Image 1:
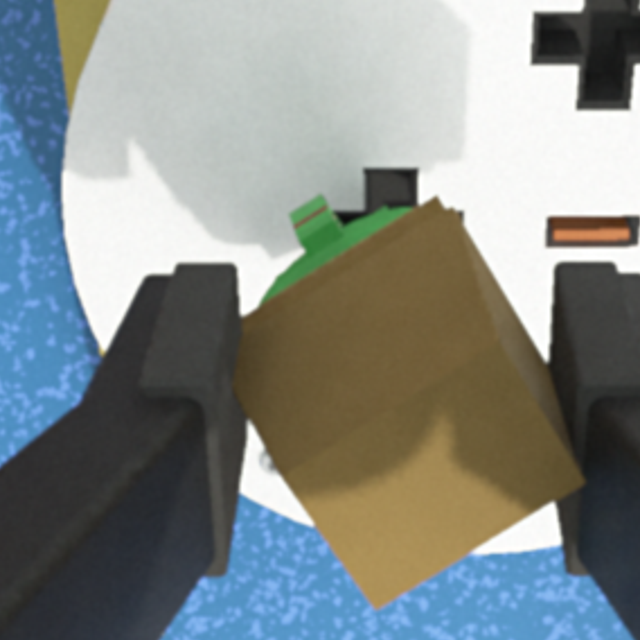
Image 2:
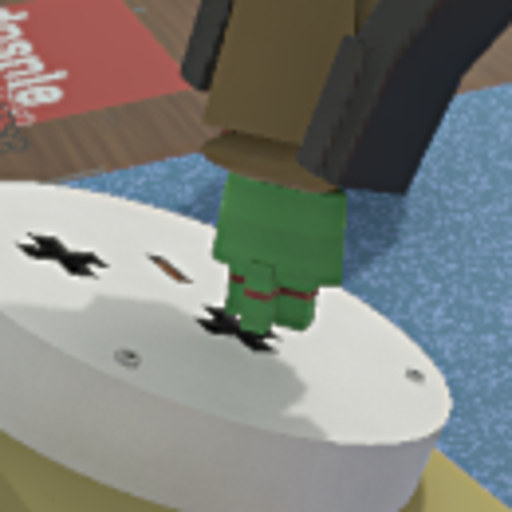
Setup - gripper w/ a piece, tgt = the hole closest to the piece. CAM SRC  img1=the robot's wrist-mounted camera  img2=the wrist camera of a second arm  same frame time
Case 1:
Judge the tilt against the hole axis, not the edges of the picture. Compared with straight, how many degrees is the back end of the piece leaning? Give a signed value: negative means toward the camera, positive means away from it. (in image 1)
-12°
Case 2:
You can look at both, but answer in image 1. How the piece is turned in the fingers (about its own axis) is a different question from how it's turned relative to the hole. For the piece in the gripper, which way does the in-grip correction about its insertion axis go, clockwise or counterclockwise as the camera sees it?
clockwise
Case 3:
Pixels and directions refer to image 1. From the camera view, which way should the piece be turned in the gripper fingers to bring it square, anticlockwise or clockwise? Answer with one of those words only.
clockwise
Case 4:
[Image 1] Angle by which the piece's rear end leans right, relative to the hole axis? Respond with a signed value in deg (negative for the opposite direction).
8
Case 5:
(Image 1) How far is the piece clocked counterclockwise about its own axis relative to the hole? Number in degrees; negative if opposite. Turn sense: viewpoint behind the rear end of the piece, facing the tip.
29
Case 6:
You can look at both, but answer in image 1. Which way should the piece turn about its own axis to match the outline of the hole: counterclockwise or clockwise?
clockwise
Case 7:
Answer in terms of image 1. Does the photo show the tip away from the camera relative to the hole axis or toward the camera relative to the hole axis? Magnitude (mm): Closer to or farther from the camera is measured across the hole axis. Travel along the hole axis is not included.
toward, 0.2 mm
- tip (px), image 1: x=339, y=255
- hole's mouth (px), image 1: x=391, y=234
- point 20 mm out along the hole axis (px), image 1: x=396, y=316
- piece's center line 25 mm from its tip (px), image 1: x=367, y=322
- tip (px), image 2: x=268, y=319
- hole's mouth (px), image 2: x=238, y=328
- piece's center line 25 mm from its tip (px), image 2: x=286, y=191
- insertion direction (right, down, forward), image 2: [-0.38, 0.90, 0.20]
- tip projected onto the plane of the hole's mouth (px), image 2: x=257, y=345
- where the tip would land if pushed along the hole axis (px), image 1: x=339, y=234
